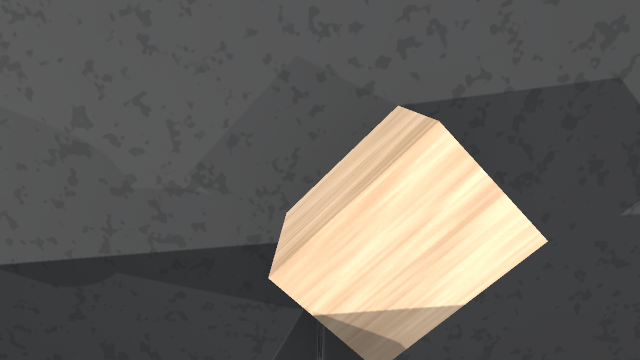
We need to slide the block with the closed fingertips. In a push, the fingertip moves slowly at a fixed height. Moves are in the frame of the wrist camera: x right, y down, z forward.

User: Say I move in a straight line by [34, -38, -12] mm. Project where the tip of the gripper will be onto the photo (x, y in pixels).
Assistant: [402, 236]

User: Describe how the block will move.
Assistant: It slides, and turns counterclockwise by about 40° (seen from above).
